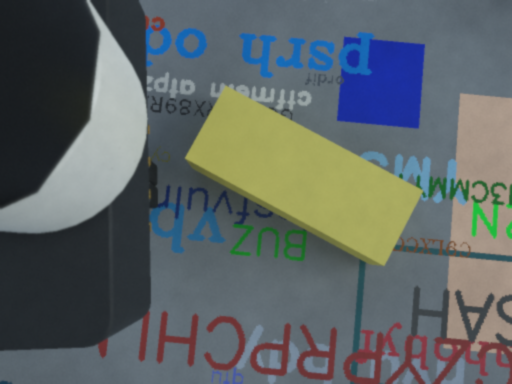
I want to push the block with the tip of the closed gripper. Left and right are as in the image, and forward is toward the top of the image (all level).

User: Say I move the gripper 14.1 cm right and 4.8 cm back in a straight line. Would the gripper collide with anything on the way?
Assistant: Yes
